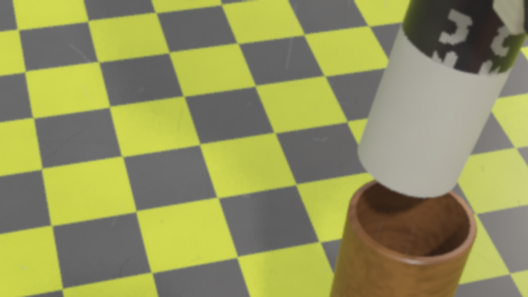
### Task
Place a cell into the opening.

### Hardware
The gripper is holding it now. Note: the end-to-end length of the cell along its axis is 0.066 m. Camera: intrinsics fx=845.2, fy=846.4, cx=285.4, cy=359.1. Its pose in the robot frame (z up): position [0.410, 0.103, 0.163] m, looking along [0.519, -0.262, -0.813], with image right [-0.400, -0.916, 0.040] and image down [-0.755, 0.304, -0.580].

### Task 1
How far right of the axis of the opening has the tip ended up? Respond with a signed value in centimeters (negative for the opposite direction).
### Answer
-0.3
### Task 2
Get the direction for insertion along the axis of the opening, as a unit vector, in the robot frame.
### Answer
[-0.03, 0.08, -1.00]
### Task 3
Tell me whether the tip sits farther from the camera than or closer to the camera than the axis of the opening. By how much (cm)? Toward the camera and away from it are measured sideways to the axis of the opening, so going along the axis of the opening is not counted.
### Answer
0.4 cm farther
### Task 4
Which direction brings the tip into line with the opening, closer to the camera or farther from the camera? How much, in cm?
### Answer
0.4 cm closer
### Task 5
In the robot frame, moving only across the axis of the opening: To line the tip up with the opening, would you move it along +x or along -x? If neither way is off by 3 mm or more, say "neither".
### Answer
-x
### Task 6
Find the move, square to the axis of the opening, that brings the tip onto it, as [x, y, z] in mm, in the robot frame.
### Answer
[-5.3, -0.1, 0.1]
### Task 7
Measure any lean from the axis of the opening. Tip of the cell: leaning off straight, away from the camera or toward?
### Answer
Toward
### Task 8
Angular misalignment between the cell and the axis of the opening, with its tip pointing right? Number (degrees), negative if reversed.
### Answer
-7
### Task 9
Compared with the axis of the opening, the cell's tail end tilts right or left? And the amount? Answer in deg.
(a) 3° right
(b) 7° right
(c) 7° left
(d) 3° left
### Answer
b
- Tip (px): (407, 163)
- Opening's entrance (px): (413, 216)
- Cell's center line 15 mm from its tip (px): (438, 89)
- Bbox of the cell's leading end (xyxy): [357, 130, 457, 198]
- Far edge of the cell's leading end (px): (415, 135)
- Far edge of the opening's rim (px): (422, 181)
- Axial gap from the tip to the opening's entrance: 0.8 cm
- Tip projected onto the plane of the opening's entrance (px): (398, 197)
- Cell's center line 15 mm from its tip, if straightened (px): (427, 88)
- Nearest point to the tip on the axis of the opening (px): (422, 182)
